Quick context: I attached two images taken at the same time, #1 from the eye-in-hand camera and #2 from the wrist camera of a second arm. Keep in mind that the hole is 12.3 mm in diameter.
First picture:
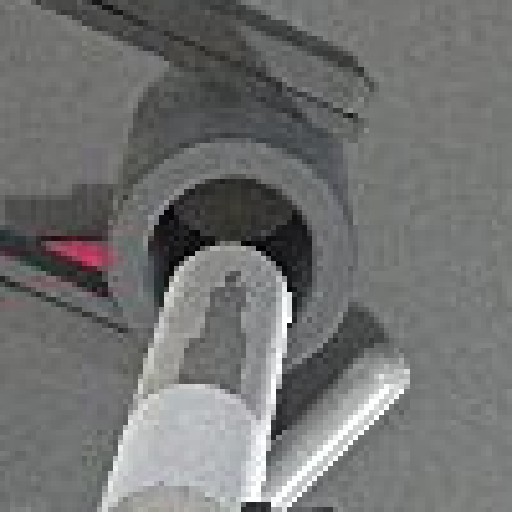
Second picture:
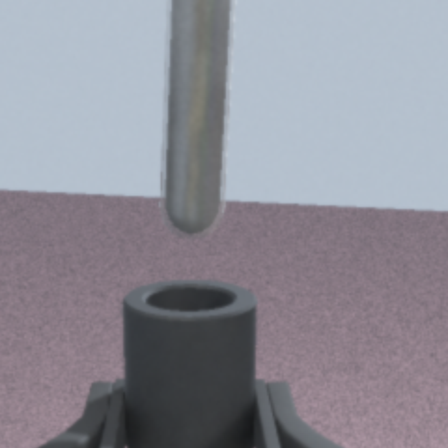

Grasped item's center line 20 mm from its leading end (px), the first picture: [213, 367]
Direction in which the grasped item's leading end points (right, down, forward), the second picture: [-0.03, 0.91, 0.42]
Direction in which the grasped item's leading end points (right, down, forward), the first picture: [0.12, -0.37, 0.92]
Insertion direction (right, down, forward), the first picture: [0.08, -0.35, 0.93]
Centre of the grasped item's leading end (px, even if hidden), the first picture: [231, 290]
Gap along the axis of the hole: 8 mm
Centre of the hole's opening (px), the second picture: [189, 297]
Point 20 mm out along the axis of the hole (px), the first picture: [227, 326]
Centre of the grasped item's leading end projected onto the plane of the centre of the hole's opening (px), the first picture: [232, 265]
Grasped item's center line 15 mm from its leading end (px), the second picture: [195, 126]
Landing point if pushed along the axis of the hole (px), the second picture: [190, 296]
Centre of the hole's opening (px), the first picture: [230, 261]
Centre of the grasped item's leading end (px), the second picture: [190, 238]
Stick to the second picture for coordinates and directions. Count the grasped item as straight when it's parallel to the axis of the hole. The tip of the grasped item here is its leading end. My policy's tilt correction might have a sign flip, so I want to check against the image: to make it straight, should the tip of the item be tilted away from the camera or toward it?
The tip should be tilted toward the camera.
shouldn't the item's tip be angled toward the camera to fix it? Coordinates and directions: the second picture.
yes
